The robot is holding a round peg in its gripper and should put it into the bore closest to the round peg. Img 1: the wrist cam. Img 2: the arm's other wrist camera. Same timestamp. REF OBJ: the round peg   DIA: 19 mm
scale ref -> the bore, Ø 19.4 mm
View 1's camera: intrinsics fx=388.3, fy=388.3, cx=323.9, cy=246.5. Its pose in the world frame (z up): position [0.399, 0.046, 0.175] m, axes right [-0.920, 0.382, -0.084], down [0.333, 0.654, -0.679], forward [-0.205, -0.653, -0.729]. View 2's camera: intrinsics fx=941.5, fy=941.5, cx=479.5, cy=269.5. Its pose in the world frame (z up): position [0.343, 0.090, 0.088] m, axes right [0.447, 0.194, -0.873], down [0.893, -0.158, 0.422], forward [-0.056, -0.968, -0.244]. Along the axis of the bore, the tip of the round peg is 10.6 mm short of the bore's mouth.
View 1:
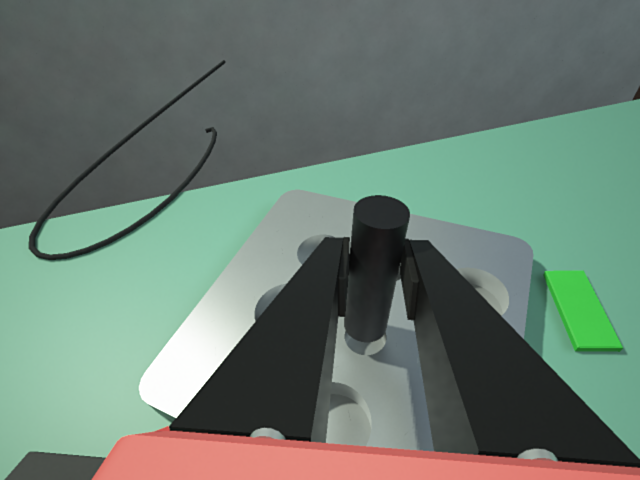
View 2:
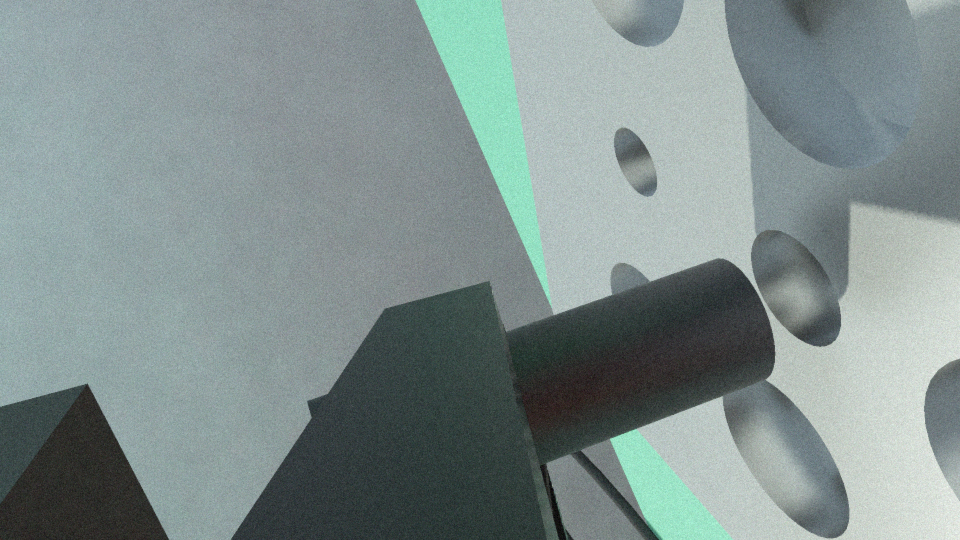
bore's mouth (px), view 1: (365, 336)
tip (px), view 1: (365, 324)
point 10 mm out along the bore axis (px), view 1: (365, 324)
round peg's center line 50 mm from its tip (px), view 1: (377, 238)
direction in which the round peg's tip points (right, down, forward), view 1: [-0.02, 0.74, 0.67]
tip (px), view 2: (737, 319)
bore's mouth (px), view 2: (793, 288)
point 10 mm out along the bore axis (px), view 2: (739, 317)
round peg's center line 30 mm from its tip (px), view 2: (550, 387)
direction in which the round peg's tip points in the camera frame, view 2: [0.93, -0.31, 0.19]
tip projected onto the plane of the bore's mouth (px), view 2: (794, 288)
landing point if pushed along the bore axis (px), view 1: (365, 336)

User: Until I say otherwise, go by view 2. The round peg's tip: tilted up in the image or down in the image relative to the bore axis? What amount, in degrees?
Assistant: down, 8 degrees

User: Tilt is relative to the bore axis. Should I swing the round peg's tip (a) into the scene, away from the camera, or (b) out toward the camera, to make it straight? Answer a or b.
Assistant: a

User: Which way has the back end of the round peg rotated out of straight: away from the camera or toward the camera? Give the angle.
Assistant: Away from the camera, 2°
